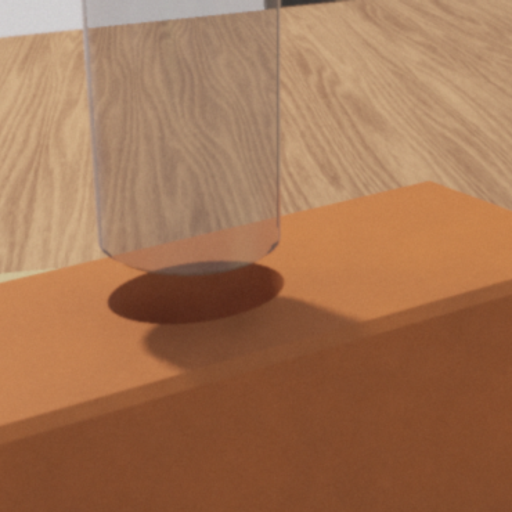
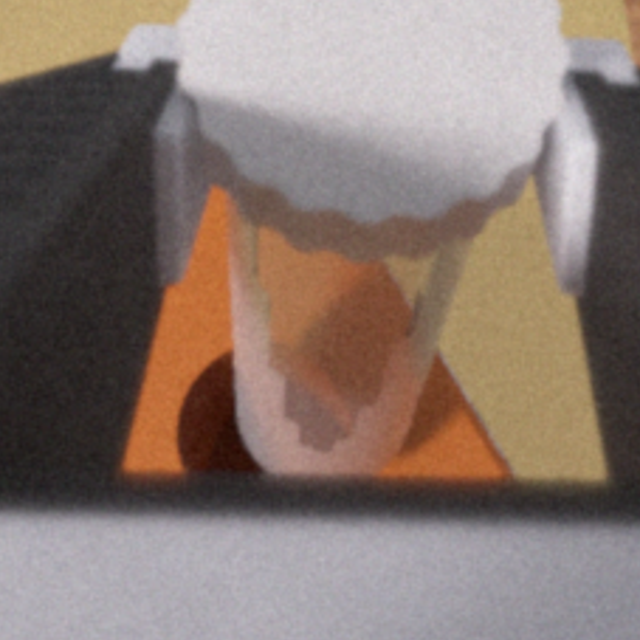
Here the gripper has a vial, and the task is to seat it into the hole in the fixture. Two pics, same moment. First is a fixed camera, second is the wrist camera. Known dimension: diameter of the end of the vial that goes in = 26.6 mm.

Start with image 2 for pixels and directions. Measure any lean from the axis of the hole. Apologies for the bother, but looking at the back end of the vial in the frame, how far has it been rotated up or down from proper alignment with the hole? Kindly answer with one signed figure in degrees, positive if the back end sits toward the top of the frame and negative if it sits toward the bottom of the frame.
+6°
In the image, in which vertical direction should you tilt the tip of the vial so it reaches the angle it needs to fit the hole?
Up
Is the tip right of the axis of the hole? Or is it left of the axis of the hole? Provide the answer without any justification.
Right
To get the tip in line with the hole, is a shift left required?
Yes
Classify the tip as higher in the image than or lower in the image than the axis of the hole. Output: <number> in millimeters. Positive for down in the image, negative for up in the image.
-2
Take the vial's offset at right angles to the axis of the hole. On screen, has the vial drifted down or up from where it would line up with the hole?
Up
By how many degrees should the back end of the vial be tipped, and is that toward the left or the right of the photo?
4°, toward the left.
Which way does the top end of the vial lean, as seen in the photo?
Right
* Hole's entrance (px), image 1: (196, 290)
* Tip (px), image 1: (190, 243)
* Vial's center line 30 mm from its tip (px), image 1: (182, 38)
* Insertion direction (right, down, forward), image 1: [0.08, 0.92, 0.38]
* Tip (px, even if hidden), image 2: (324, 403)
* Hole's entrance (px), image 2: (264, 428)
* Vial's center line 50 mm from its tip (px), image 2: (341, 282)
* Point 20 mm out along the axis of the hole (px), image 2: (255, 405)
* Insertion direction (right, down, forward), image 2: [-0.04, 0.43, 0.90]
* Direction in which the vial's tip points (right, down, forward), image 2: [-0.10, 0.52, 0.85]
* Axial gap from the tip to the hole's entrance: 11 mm
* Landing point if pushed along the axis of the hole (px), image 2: (326, 416)
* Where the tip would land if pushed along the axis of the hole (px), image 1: (199, 312)
